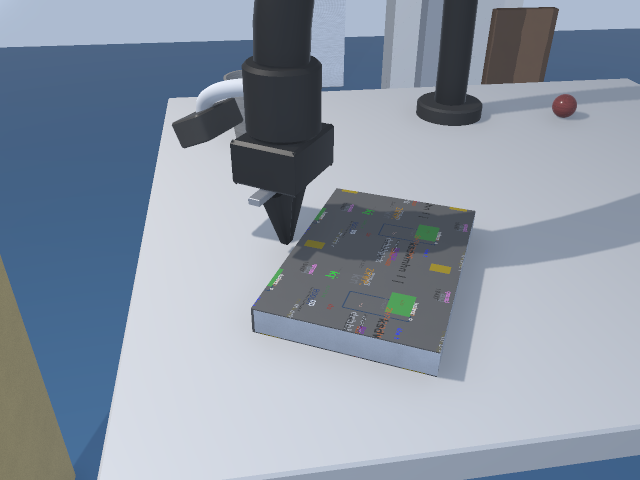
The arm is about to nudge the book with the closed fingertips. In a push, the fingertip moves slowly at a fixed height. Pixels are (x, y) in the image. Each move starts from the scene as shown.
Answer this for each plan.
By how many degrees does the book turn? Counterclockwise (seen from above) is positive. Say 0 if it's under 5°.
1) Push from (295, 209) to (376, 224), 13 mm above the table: -21
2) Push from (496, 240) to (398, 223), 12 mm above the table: 26
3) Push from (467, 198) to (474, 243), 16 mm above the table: -18
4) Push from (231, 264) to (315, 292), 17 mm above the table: 16
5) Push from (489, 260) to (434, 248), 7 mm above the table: 11
